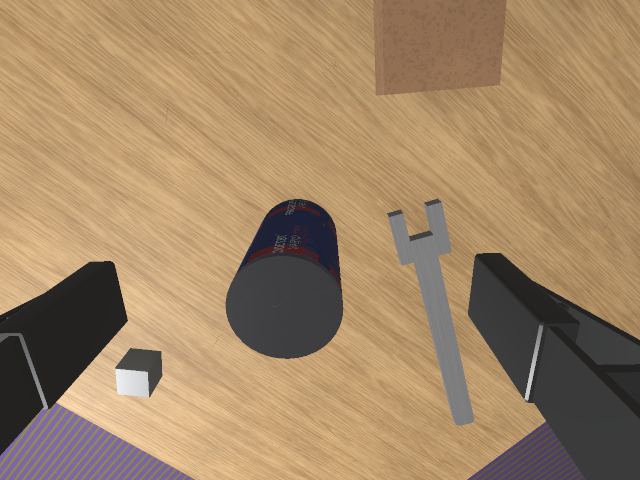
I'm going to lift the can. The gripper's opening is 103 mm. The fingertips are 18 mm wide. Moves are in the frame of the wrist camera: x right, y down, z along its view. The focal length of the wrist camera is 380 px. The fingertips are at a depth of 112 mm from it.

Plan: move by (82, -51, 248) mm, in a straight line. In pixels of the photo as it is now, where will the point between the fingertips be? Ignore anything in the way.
(398, 200)

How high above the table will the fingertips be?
-44 mm

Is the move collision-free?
No.
